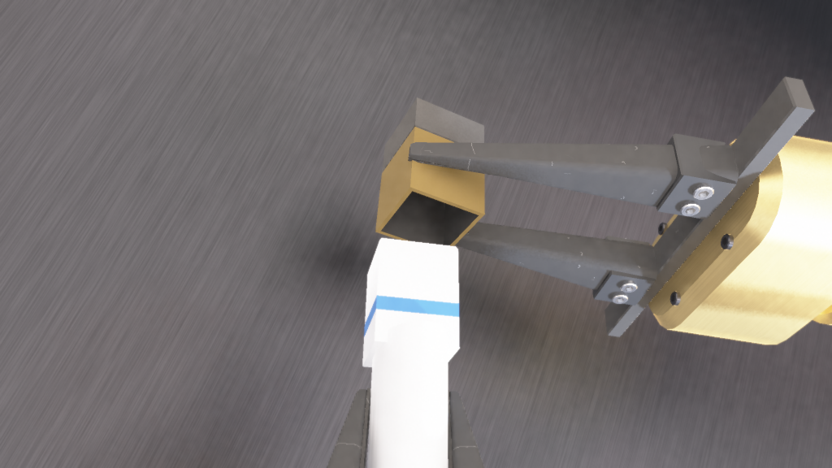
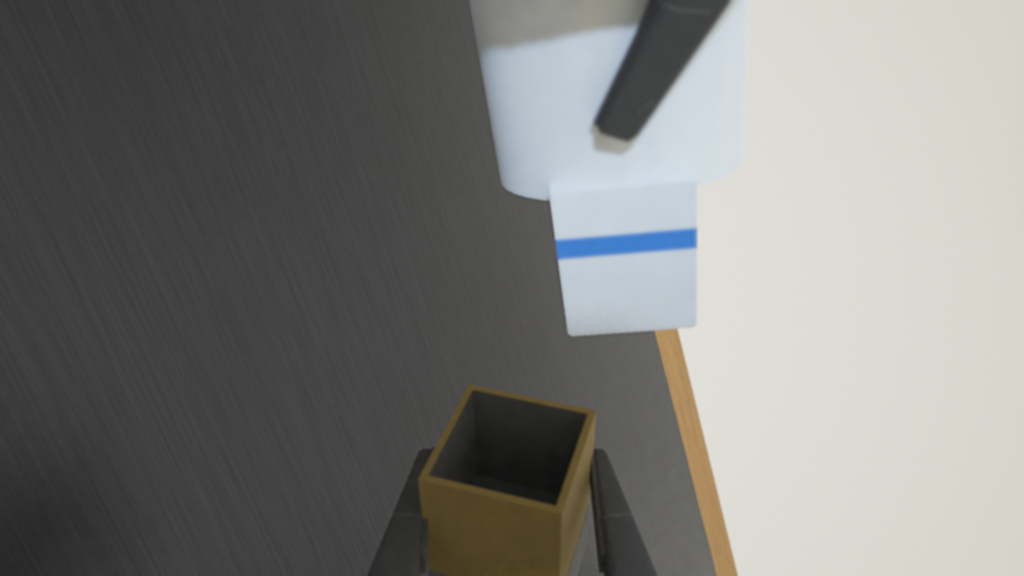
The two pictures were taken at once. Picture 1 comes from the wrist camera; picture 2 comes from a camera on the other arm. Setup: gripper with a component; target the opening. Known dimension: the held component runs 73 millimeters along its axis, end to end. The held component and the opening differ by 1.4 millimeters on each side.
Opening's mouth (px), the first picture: [428, 223]
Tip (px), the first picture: [411, 258]
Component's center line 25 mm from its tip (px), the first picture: [409, 348]
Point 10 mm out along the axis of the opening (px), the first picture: [427, 248]
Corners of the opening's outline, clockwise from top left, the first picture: [412, 191], [478, 215], [443, 252], [380, 231]
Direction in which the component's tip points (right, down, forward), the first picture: [0.02, -0.88, 0.47]
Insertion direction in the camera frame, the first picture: [0.05, -0.80, 0.59]
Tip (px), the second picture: [628, 293]
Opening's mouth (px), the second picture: [511, 443]
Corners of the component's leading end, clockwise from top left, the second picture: [571, 263], [680, 255], [693, 327], [571, 336]
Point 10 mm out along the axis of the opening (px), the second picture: [510, 403]
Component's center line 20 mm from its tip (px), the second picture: [621, 193]
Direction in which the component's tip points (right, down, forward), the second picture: [0.14, 0.77, 0.62]
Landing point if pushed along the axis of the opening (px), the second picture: [617, 415]
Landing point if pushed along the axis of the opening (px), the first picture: [416, 179]
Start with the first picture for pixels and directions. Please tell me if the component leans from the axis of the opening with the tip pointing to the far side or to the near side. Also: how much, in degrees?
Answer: 8° to the near side
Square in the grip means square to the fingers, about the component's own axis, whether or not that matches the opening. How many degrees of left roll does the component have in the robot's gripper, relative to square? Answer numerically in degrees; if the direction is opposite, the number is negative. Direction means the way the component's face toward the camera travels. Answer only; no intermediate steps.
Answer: -11
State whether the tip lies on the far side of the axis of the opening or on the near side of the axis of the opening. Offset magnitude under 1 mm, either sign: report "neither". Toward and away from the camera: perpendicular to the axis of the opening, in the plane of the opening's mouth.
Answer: Near side
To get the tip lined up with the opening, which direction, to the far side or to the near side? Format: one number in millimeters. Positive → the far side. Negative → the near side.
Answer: 20.9
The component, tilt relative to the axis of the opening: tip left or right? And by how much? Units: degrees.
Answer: 2° left
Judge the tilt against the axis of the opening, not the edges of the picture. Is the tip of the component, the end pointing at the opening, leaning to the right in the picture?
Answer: No
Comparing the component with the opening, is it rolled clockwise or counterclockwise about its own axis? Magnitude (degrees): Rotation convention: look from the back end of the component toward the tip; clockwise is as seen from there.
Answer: 14° counterclockwise
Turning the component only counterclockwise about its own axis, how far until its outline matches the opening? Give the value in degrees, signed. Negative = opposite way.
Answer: -14
